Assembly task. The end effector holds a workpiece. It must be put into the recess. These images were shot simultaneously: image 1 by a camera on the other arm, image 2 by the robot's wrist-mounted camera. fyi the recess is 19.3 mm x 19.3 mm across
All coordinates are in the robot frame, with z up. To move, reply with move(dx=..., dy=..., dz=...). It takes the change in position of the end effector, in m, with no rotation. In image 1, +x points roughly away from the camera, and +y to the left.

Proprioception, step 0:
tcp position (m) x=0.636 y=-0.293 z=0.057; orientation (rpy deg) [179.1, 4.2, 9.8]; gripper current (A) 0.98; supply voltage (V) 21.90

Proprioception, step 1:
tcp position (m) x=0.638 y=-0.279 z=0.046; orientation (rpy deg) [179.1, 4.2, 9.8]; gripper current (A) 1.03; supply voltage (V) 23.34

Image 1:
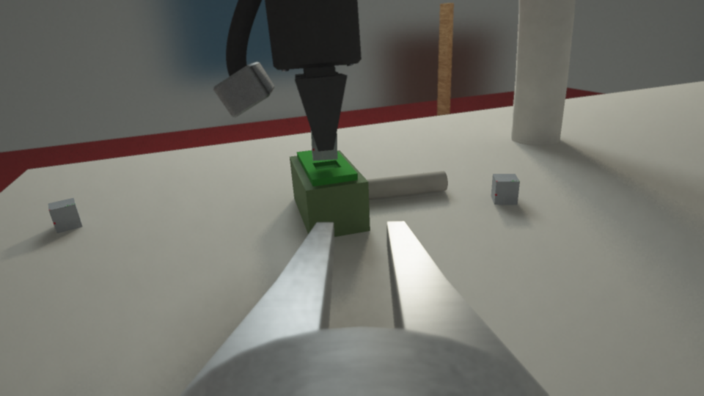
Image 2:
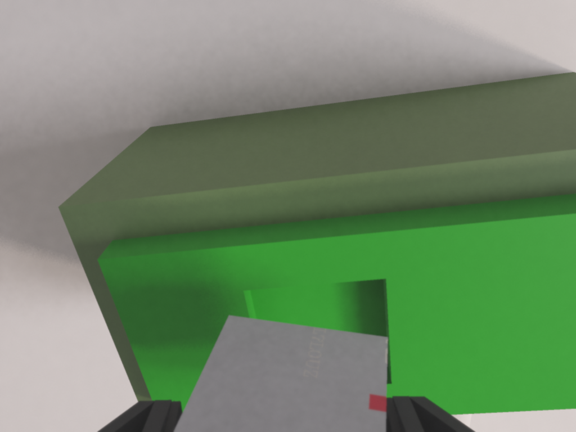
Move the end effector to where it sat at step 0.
move(dx=-0.002, dy=-0.014, dz=0.011)
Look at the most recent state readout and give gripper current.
1.03 A
